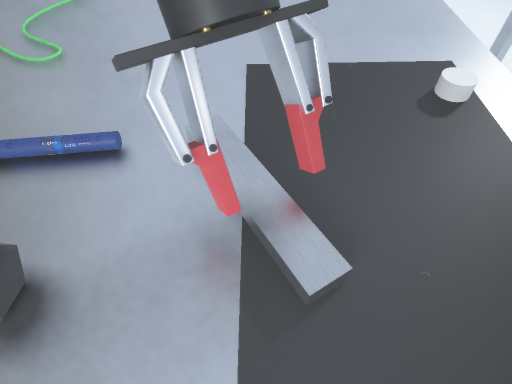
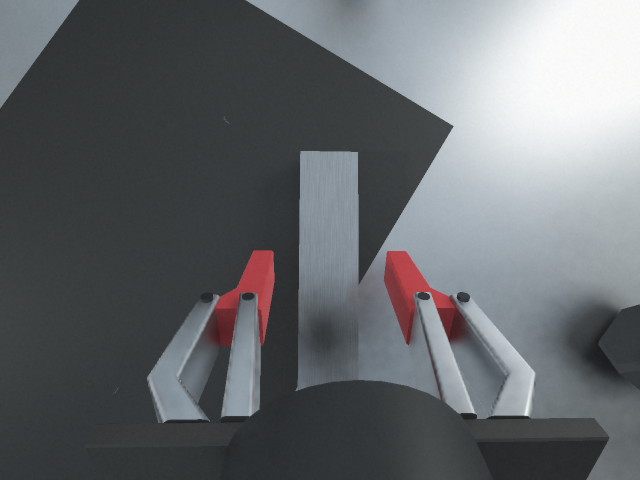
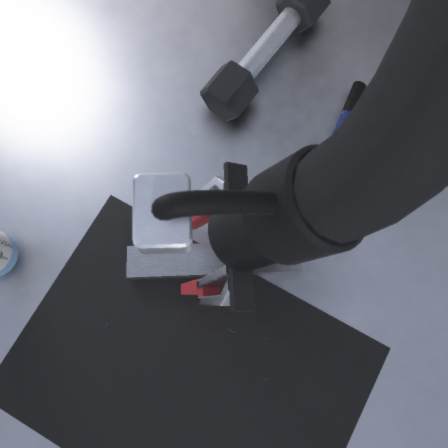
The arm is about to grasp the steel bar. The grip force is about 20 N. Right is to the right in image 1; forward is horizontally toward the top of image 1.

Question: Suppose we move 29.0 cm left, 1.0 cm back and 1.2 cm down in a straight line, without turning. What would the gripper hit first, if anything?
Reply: The dumbbell
